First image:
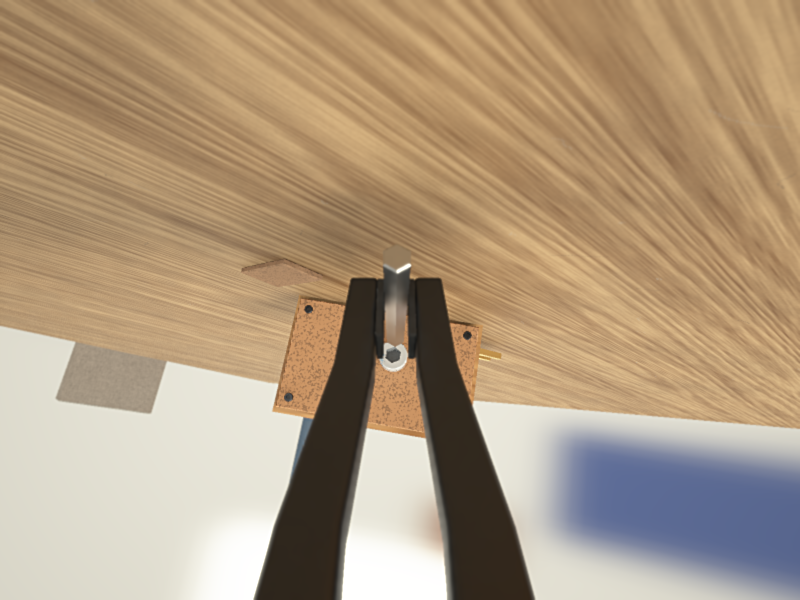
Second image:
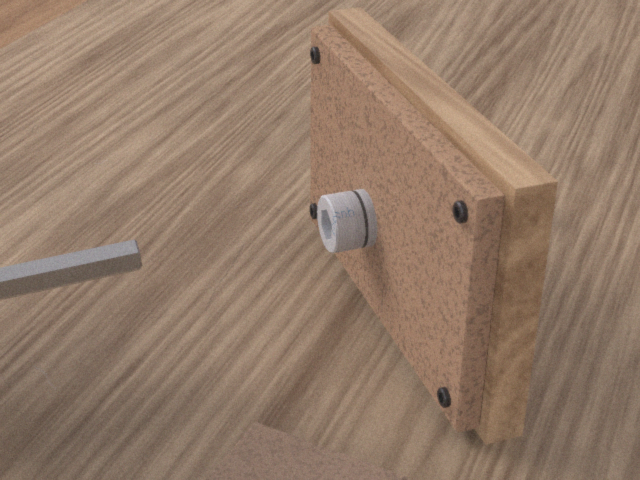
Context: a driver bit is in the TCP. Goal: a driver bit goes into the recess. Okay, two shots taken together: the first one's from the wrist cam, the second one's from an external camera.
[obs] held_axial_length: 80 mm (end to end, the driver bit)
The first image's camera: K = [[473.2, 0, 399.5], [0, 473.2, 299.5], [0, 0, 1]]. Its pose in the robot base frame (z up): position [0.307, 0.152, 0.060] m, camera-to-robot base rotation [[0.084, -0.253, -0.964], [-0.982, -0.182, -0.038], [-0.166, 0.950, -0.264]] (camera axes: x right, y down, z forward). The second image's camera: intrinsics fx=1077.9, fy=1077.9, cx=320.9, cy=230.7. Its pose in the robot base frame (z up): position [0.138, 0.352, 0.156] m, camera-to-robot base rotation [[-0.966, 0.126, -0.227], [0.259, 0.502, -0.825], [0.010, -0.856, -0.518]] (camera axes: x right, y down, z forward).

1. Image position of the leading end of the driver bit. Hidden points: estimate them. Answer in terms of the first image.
(395, 337)
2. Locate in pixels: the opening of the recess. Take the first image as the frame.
(393, 354)
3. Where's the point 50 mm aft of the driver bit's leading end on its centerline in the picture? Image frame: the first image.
(396, 297)
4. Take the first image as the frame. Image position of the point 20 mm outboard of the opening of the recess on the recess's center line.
(392, 347)
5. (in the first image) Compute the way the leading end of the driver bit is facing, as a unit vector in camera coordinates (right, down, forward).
[-0.01, 0.31, 0.95]
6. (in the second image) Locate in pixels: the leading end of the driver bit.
(139, 254)
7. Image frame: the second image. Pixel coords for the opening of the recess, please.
(326, 224)
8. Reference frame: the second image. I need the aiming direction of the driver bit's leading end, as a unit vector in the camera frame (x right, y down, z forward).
[0.94, -0.21, 0.27]
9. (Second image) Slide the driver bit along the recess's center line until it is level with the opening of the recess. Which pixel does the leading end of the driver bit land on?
(324, 222)
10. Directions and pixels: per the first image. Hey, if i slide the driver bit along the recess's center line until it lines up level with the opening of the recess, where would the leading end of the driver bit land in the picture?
(395, 355)
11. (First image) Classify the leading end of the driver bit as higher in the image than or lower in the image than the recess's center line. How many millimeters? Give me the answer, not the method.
0 mm
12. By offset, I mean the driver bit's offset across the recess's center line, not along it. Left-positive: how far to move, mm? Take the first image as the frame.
1 mm
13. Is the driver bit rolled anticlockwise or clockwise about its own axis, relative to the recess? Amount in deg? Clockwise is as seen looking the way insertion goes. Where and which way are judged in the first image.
Anticlockwise, 9.5°
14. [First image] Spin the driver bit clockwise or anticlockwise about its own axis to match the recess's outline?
Clockwise
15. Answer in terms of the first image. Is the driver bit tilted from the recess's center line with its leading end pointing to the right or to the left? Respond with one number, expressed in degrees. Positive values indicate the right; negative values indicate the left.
-0.6
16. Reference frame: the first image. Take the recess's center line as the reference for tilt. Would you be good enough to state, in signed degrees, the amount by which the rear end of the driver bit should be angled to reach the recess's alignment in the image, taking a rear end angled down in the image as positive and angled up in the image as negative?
+2.6°
